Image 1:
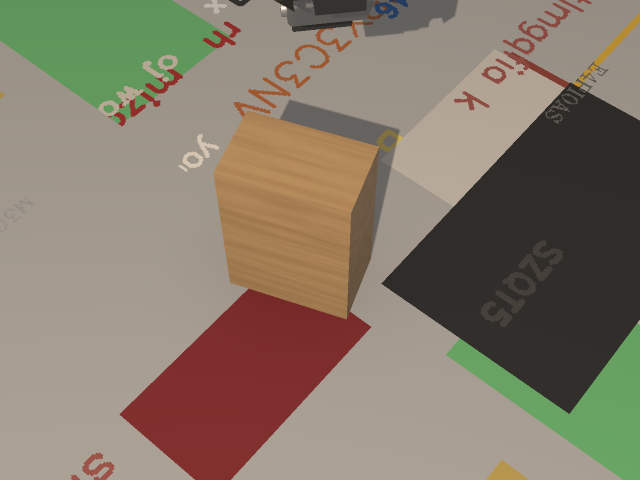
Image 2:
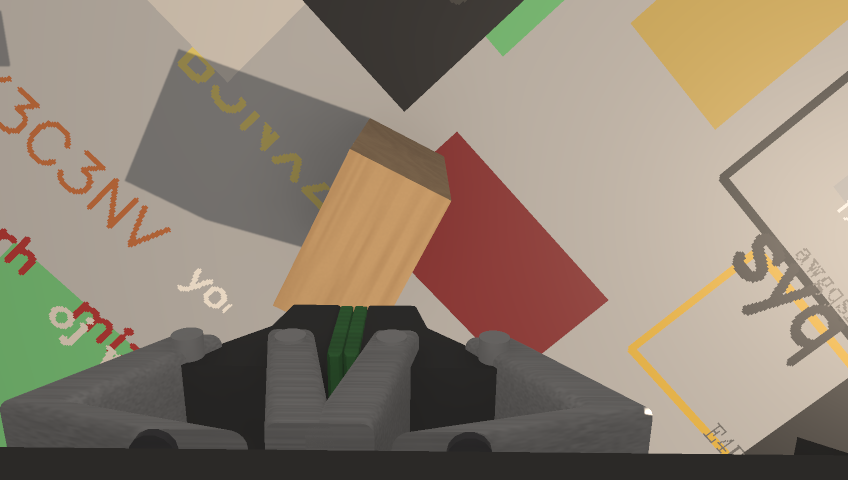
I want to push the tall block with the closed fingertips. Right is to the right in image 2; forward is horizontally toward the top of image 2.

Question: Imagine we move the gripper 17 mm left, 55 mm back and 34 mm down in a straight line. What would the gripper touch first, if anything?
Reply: Nothing
